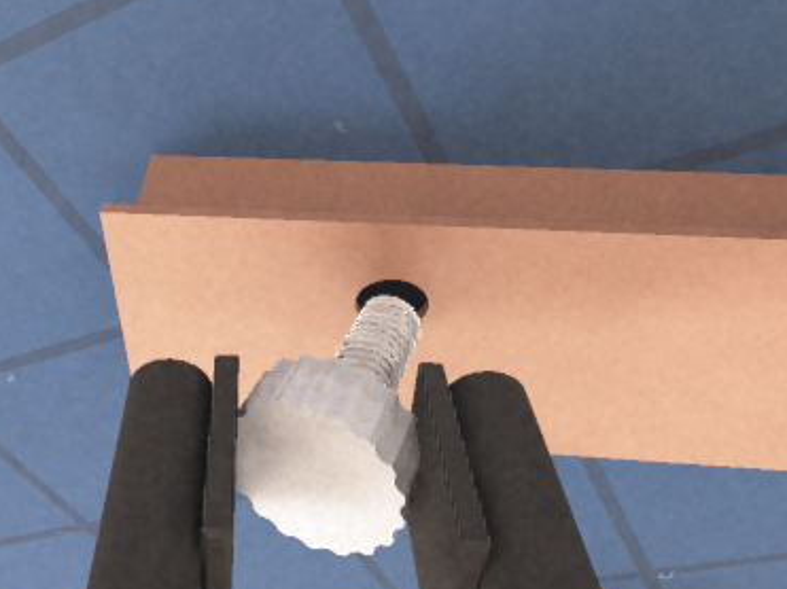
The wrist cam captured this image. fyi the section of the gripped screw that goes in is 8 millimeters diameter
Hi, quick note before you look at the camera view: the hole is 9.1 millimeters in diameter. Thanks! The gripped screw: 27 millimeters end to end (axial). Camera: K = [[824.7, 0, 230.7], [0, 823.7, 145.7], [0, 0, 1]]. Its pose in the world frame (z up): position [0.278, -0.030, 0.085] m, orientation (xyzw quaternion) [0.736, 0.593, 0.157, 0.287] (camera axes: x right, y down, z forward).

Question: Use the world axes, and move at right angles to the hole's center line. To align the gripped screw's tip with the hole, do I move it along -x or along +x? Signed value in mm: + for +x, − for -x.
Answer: -1.3
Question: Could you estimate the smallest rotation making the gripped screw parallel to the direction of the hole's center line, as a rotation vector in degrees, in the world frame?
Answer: [-17, 15, 0]
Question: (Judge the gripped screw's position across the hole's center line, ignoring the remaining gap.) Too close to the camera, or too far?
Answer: Too far.
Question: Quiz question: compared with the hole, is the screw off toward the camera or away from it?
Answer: Away from it
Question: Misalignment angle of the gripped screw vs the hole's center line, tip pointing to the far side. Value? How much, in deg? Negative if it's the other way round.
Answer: 13
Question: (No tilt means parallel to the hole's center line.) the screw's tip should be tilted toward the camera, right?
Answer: yes
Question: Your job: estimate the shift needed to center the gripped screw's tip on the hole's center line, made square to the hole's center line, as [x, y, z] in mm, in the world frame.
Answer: [-1.3, 0.2, 0.0]
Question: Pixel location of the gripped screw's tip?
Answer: [391, 320]
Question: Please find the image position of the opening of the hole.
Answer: [391, 304]
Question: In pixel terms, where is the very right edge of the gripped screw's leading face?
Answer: [422, 326]
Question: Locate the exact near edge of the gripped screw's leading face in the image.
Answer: [392, 295]
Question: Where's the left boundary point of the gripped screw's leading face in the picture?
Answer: [362, 315]
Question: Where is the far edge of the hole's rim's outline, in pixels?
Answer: [393, 328]
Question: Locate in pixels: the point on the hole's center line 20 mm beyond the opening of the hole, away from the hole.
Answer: [399, 447]
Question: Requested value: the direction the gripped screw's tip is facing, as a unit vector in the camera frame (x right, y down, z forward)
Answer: [0.45, -0.41, 0.80]
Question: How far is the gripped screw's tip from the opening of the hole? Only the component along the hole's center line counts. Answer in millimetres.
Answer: 1.5 mm
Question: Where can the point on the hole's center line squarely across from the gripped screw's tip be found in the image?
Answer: [392, 313]
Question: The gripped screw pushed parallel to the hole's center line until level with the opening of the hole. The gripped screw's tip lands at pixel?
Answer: [391, 311]
